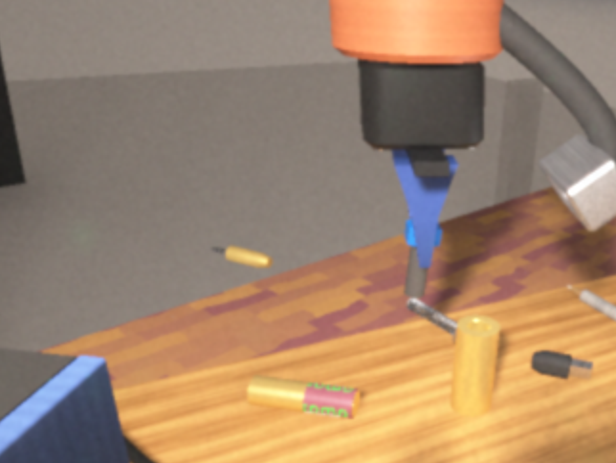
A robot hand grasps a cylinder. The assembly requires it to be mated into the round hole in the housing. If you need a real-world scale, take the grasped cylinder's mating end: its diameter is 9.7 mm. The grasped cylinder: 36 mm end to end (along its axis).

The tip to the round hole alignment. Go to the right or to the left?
right
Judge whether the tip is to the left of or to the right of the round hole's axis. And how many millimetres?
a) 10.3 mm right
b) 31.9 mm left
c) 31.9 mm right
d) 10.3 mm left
b
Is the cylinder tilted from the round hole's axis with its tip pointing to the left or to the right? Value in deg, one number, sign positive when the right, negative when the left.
-5
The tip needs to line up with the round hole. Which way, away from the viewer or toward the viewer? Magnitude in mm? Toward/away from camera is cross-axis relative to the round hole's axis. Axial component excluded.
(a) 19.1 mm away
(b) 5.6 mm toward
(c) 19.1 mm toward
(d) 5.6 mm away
b
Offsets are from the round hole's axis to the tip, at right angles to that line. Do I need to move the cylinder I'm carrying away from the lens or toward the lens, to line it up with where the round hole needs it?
I need to move it toward the lens.
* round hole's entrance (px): x=478, y=325
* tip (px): x=414, y=293
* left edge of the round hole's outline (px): x=467, y=324
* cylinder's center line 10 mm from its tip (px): x=416, y=274
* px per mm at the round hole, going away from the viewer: 1.0
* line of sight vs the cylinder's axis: 60°
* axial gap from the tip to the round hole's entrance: 12.1 mm
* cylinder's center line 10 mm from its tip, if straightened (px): x=415, y=274
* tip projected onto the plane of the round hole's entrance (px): x=412, y=315
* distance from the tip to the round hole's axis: 32.4 mm
